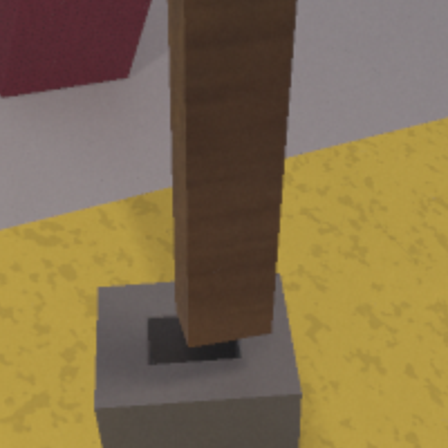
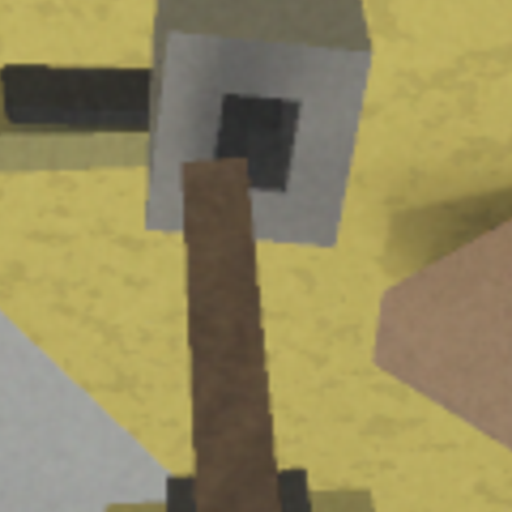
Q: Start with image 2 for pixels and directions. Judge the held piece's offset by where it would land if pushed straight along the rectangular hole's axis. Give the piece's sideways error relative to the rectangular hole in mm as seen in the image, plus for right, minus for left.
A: -3.6 mm
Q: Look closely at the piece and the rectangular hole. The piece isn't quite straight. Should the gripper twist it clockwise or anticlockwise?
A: clockwise
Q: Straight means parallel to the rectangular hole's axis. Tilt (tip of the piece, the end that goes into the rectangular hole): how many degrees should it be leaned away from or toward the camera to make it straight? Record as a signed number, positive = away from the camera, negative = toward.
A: 3°
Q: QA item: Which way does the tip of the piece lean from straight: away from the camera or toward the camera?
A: The tip leans 3° toward the camera.
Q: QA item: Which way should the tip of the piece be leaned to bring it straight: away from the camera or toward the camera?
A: The tip should be leaned 3° away from the camera.
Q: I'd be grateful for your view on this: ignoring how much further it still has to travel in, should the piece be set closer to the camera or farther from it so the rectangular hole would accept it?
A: closer
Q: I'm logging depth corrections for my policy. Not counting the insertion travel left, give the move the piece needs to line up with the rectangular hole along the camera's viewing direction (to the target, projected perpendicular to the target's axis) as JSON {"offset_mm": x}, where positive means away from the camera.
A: {"offset_mm": -2.3}
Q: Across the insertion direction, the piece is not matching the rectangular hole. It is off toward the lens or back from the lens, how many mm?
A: Back from the lens, 2.3 mm.
